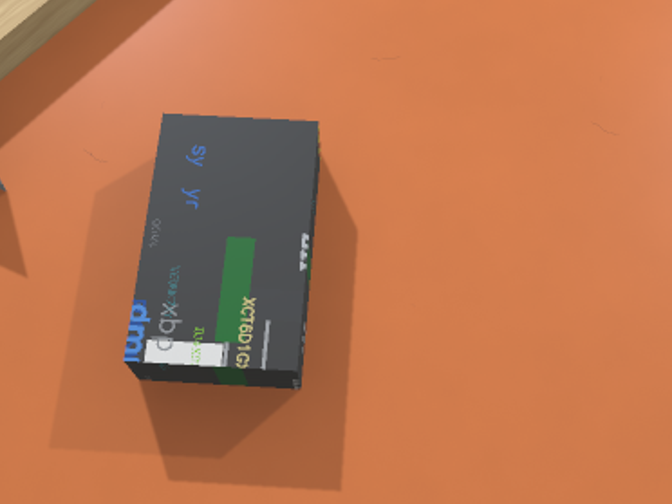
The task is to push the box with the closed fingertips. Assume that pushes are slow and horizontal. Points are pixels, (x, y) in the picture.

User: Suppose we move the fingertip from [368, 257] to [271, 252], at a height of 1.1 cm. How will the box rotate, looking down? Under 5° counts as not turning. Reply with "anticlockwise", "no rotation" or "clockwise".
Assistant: no rotation
